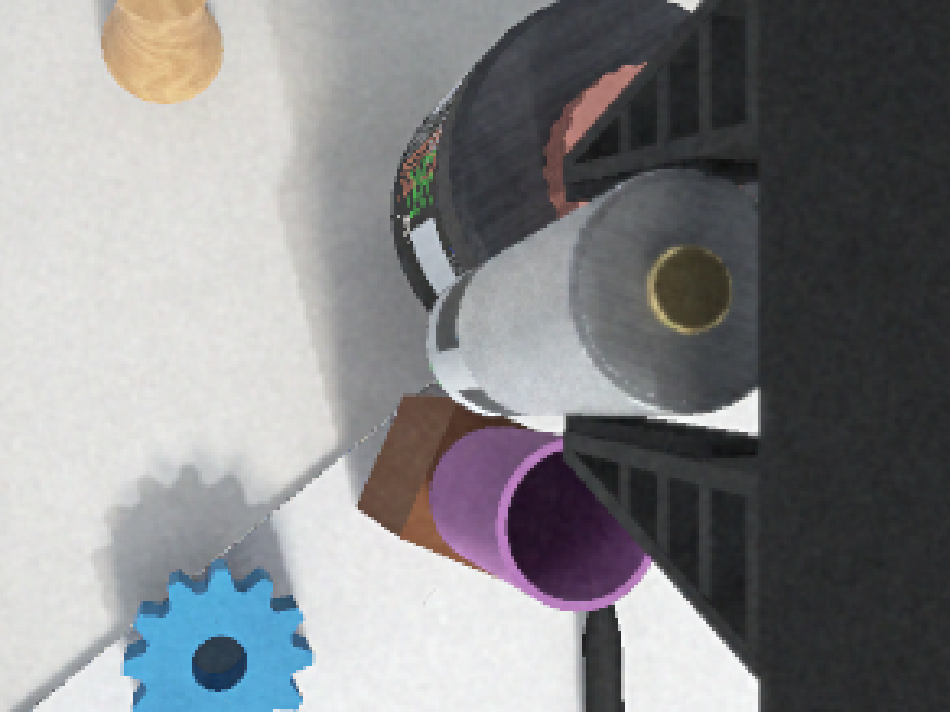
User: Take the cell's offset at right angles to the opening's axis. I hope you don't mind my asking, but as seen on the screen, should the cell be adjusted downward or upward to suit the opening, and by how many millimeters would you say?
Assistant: Downward, 23.8 mm
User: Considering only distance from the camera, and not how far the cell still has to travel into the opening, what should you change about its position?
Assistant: Move it farther from the camera
